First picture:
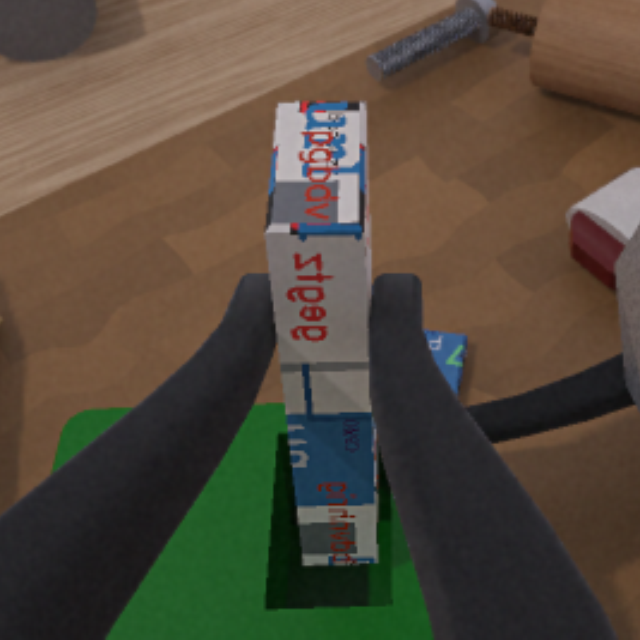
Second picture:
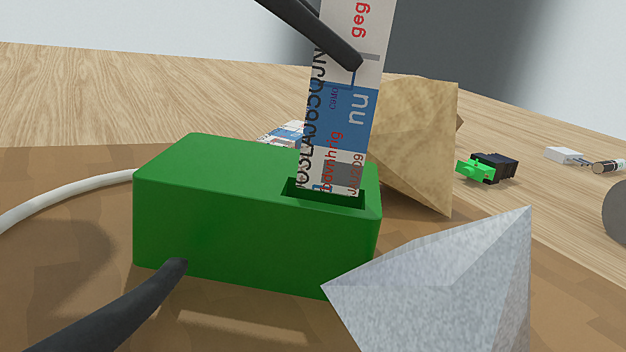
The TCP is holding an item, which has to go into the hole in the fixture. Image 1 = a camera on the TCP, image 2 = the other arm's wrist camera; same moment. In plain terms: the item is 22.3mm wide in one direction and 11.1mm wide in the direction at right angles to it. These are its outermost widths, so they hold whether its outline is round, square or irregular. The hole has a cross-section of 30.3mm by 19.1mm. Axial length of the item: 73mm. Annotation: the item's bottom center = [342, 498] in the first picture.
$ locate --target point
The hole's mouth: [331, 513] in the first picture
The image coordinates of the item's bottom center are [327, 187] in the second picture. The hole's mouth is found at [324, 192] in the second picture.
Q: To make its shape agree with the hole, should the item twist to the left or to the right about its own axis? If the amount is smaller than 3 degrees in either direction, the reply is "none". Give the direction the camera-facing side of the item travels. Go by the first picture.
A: none
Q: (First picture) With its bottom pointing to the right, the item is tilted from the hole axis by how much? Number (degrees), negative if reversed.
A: -1
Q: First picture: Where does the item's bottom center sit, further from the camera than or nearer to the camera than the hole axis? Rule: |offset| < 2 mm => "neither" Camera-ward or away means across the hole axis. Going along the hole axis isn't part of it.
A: neither
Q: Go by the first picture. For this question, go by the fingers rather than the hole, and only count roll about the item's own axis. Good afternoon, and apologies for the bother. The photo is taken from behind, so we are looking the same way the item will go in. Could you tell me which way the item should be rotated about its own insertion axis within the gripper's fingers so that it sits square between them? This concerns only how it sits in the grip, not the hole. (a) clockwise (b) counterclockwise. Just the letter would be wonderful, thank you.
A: a
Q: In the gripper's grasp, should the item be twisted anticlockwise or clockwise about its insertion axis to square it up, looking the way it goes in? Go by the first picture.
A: Clockwise
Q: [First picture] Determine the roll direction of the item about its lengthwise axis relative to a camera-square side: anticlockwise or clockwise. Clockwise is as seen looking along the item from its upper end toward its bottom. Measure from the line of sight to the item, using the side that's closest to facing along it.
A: clockwise
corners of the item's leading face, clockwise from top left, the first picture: [314, 441], [373, 440], [373, 561], [308, 563]
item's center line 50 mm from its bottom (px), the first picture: [327, 289]
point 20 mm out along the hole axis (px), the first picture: [323, 440]
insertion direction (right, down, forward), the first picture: [0.01, 0.78, 0.62]
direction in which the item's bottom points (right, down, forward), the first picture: [0.00, 0.78, 0.62]
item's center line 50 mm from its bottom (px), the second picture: [351, 46]
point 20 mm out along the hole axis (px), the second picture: [333, 141]
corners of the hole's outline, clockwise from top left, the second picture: [288, 176], [364, 189], [365, 210], [280, 195]
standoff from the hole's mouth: 3.0 mm
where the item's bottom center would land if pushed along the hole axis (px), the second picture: [326, 194]
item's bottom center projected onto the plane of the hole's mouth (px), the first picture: [343, 509]
